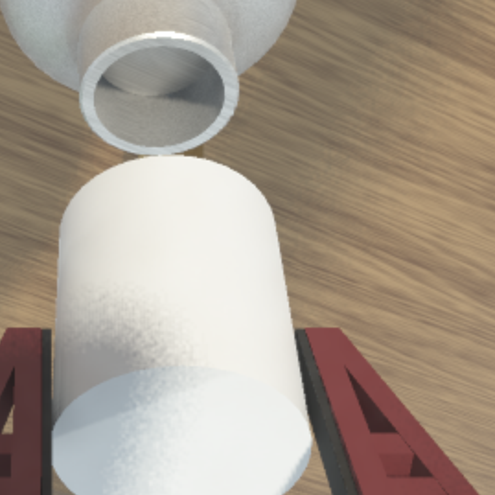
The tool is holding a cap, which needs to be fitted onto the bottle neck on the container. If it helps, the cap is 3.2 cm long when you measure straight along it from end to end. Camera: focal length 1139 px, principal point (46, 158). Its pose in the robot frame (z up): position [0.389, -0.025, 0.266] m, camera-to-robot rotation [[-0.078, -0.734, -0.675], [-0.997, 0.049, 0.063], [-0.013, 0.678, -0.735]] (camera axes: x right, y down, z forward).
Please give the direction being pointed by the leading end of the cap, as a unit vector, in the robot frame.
[-0.06, -0.02, -1.00]
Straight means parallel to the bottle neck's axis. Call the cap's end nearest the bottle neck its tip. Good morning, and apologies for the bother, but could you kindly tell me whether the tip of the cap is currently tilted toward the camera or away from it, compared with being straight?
Away
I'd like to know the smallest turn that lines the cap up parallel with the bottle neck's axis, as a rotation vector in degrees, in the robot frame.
[1, -4, 0]
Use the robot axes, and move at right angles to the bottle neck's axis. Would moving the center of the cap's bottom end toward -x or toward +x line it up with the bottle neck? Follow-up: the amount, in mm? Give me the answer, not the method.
4.1 mm +x
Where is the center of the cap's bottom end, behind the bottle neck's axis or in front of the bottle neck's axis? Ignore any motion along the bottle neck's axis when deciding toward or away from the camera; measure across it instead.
Behind
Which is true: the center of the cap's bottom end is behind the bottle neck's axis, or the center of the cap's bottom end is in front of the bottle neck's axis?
Behind
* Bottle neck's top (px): (159, 98)
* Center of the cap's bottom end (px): (166, 236)
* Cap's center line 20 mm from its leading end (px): (174, 361)
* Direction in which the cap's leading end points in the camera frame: [0.04, -0.63, 0.77]
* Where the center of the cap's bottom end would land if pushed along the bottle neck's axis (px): (156, 121)
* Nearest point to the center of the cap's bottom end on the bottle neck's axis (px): (169, 213)
